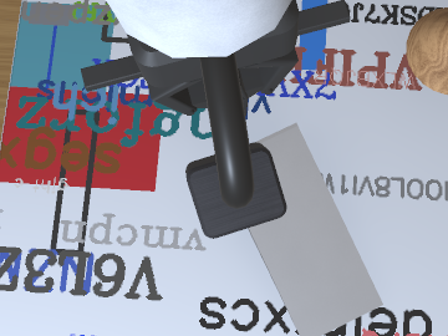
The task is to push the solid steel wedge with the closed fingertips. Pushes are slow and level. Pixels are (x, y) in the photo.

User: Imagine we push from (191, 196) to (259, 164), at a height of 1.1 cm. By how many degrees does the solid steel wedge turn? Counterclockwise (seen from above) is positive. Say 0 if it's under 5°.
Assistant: -25
